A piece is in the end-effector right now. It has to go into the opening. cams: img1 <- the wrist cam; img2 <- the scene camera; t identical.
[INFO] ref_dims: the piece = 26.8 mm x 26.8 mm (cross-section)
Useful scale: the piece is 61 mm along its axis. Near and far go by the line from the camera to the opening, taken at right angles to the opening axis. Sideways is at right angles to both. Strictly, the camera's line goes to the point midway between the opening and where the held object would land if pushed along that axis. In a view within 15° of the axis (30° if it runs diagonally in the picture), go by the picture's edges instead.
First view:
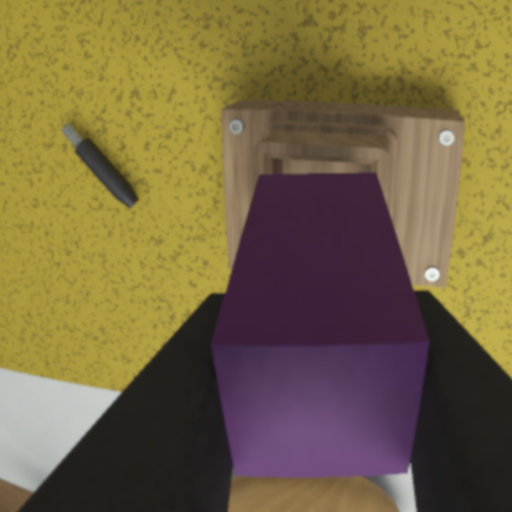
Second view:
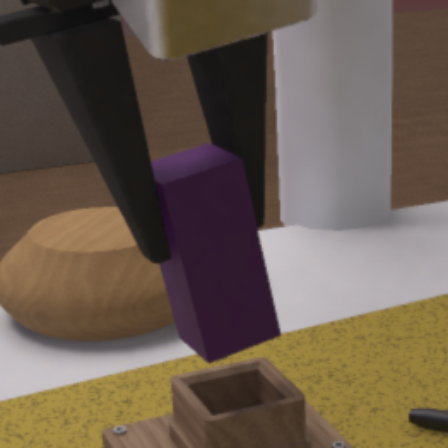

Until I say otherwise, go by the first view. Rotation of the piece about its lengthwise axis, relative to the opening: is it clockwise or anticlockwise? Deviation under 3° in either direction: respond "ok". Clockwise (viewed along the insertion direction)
ok

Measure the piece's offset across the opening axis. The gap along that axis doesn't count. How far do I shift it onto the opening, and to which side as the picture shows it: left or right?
2 mm to the left

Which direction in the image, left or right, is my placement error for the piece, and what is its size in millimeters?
Right, 2 mm

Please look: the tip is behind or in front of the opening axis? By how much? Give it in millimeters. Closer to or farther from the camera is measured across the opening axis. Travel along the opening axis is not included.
5 mm in front

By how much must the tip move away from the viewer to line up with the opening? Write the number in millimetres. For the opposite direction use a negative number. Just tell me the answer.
5
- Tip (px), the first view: (318, 226)
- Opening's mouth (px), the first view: (318, 210)
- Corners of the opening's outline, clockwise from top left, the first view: (270, 160), (370, 166), (365, 258), (271, 250)
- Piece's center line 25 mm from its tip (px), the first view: (319, 281)
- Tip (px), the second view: (229, 337)
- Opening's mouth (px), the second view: (236, 387)
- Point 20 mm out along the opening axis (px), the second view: (234, 335)
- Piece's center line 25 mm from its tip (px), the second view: (212, 269)
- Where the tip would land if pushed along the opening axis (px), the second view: (232, 394)
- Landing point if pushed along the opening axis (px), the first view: (330, 197)
